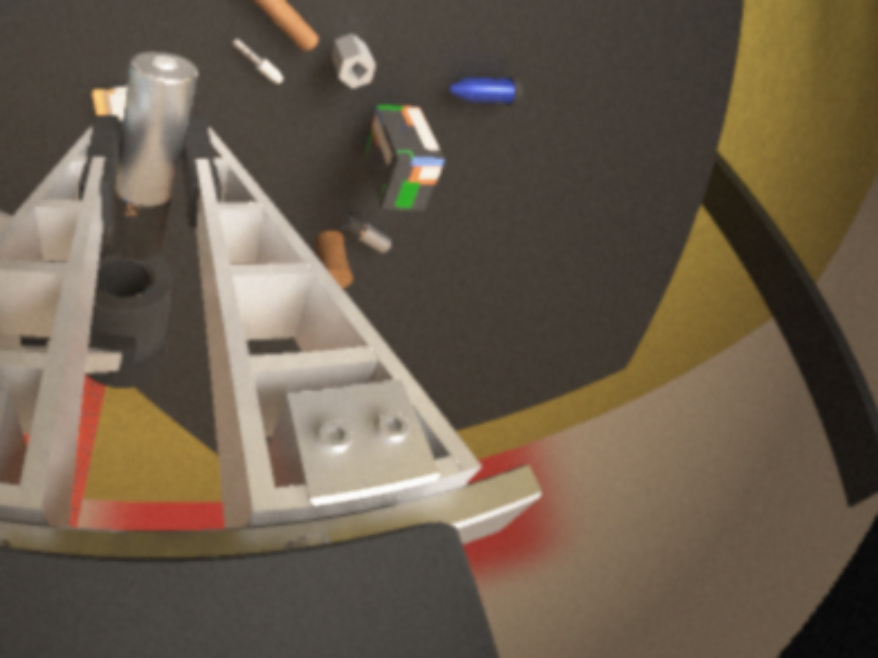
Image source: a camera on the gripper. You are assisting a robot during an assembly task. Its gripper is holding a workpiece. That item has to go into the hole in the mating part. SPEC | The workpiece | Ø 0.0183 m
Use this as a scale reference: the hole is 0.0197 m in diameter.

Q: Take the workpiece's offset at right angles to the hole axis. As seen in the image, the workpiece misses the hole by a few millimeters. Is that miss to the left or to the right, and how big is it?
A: To the right, 3.5 mm
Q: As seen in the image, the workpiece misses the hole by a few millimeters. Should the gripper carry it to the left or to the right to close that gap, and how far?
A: To the left, 3.5 mm
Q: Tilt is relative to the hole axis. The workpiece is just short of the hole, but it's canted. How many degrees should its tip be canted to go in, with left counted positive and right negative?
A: -4°
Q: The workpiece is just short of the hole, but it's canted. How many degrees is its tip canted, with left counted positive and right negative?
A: +4°
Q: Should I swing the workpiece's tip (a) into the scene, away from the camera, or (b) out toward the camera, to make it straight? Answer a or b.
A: b
